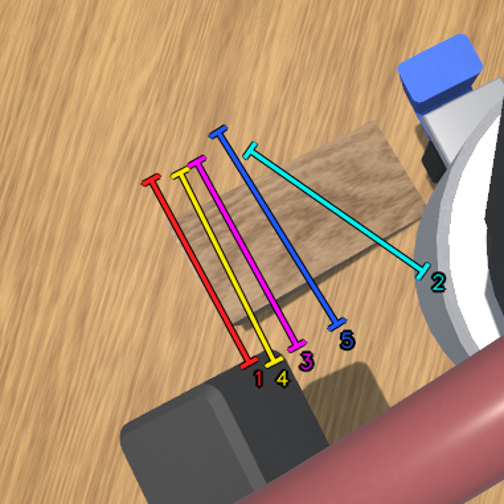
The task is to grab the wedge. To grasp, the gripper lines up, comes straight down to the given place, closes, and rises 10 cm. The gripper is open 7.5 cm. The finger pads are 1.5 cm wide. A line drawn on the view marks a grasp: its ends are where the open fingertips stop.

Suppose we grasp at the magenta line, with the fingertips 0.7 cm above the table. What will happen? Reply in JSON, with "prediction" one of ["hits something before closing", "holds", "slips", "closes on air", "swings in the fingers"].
{"prediction": "holds"}
